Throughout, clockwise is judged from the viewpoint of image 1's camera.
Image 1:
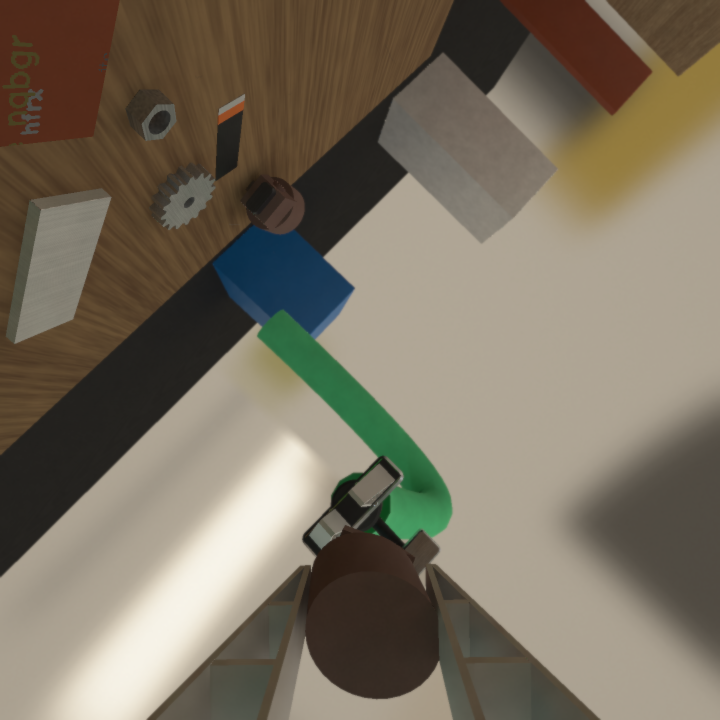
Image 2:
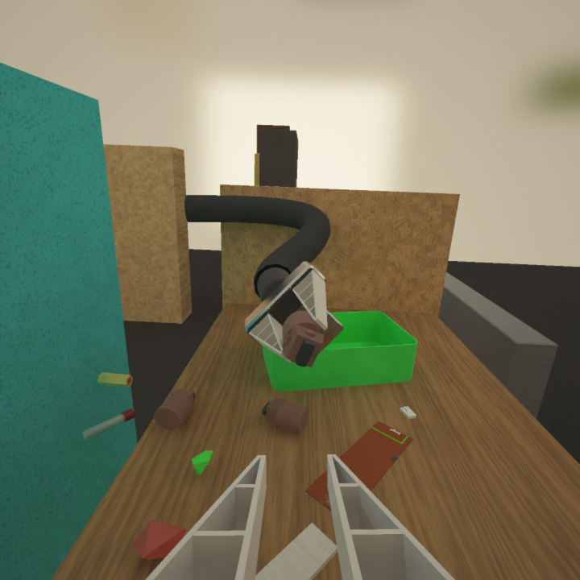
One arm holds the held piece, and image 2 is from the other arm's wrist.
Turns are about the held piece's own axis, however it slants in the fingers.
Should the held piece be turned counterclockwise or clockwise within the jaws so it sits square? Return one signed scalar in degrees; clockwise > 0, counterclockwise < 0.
-23
